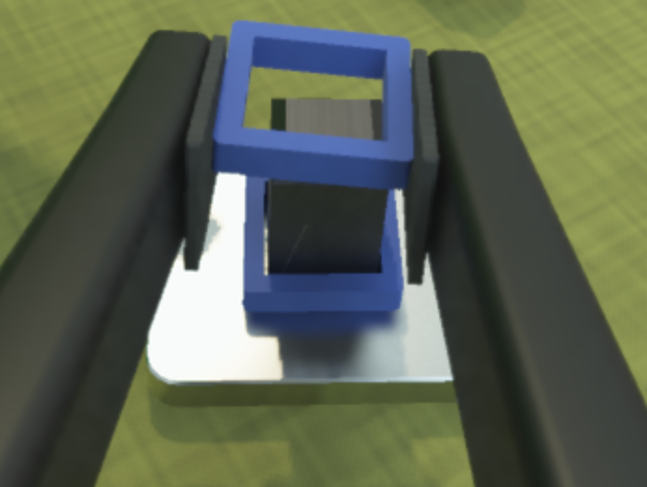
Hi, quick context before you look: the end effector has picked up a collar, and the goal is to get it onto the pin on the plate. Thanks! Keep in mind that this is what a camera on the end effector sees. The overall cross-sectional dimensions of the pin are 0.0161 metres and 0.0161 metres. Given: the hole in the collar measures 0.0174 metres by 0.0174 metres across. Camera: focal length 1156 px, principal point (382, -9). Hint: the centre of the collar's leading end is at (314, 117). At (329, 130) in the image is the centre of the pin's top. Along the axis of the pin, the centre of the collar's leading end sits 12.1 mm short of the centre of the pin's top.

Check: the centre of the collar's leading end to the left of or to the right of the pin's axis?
Left
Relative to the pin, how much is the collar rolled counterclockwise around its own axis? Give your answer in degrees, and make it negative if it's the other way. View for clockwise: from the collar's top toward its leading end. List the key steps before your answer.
Across its leading end, its midline runs from (221, 108) to (405, 126)
Matched to the pin, that would run from (220, 113) to (405, 121)
So it's rolled about 4° clockwise
Answer: -4
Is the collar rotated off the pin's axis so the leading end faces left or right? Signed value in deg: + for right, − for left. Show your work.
Leading end at (314, 117)
10 mm back along its center line: (322, 56)
If it were straight, that would be at (318, 60)
The difference has a component of 3.7 px right
At about 8.24 px/mm, that's 3.7 / 8.24 = 0.4 mm
Its top leans asin(0.4 / 10) = 2° that way, so its leading end points left
Answer: -2
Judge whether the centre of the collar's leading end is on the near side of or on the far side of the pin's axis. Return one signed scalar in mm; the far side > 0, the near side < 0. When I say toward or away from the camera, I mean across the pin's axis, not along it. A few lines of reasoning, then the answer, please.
Leading end at (314, 117), pin at (329, 130)
Gap along the axis ≈ 12.1 mm
Pushed straight on, it lands at (309, 179)
Its miss has a component of 50.6 px to the near side
Scale that way ≈ 5.56 px/mm
Offset = 50.6 / 5.56 = 9.1 mm
Answer: -9.1
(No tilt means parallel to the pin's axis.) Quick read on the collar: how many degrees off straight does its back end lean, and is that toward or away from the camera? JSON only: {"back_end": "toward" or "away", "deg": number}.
{"back_end": "away", "deg": 5}
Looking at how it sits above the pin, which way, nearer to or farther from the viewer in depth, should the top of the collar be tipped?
Toward the viewer
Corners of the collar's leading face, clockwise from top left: (231, 49), (404, 67), (407, 193), (210, 174)
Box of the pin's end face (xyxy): [285, 98, 375, 164]
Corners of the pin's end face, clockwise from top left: (285, 98), (370, 99), (375, 164), (286, 163)
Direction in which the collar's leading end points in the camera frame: [-0.13, 0.81, 0.58]
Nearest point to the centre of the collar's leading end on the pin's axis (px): (334, 68)
